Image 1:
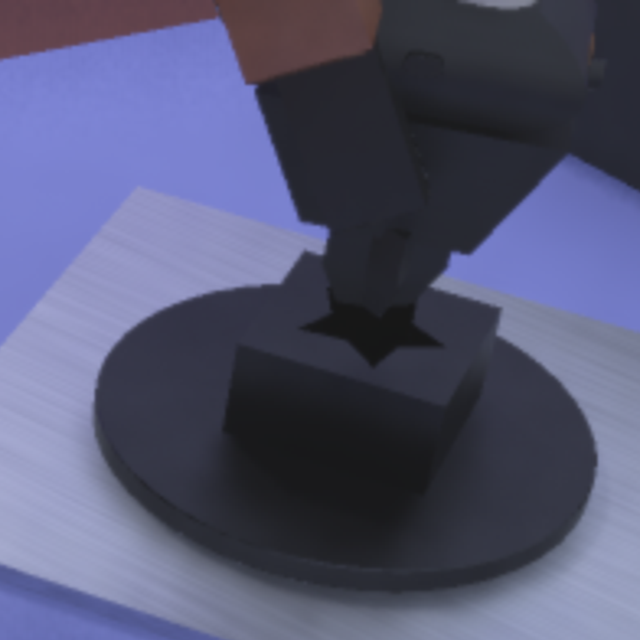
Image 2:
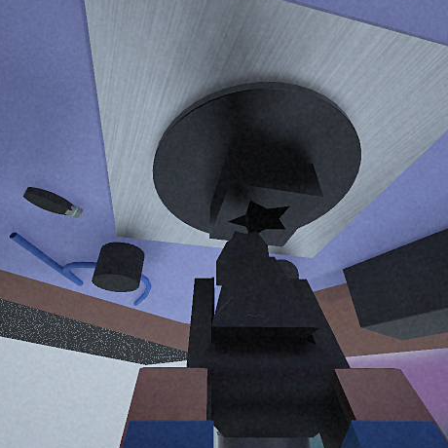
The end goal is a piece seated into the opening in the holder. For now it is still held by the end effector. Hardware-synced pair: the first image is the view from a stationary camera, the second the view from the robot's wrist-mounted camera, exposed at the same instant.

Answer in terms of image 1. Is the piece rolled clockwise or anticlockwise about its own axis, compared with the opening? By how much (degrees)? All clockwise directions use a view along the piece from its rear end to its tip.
Anticlockwise, 11 deg

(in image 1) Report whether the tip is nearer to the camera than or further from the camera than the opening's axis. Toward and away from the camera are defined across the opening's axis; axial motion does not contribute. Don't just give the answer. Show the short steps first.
Image 1: tip at (371,296), opening at (372,325)
Image 2: tip at (244,238), opening at (260,219)
Let g be the gap along the axis, d the offset away from image 1's camera, and s the offset to the right in image 1
s ≈ -1.4 mm
In image 1 it looks 5.5 mm out along the axis: 0.86 g + 0.51 d = 5.5
In image 2 it looks -8.4 mm across the axis (right is positive): 0.98 d - 0.22 s = -8.4
Solving: g = 11.7 mm, d = -8.9 mm
Final answer: Nearer

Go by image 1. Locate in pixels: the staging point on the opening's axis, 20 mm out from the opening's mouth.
(391,238)

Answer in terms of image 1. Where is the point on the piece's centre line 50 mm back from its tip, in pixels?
(424,62)

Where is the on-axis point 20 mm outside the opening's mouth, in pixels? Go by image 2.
(265,256)

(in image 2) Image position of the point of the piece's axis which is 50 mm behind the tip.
(253,364)

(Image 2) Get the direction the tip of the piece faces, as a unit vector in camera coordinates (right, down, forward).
[0.00, -0.80, 0.60]

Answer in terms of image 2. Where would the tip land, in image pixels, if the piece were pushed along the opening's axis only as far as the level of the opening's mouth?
(242,218)

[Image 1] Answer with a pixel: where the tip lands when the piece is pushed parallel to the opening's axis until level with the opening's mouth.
(360,346)

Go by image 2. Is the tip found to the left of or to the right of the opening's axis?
Left
